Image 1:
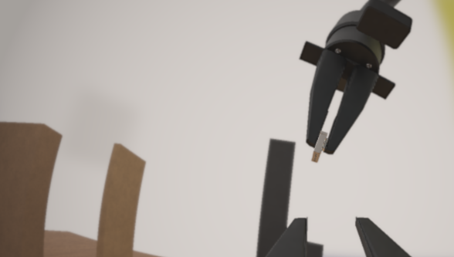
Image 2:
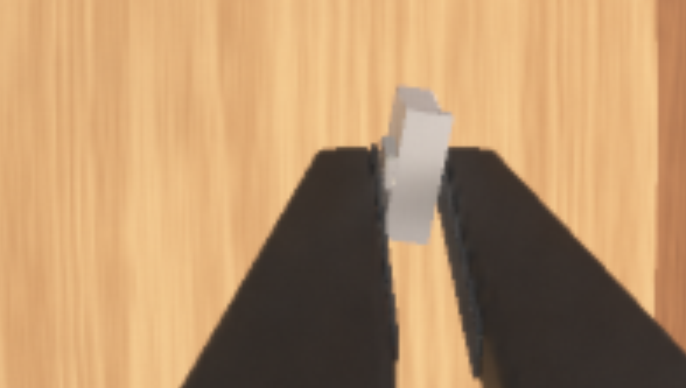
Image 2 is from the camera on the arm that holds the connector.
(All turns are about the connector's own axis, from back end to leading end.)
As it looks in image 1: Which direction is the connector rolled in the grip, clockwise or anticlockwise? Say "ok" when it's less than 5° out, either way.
Anticlockwise
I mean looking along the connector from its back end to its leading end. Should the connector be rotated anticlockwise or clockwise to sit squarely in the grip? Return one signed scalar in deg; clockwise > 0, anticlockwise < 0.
-9.1
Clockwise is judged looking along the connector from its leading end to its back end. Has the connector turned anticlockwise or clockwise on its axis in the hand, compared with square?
Anticlockwise
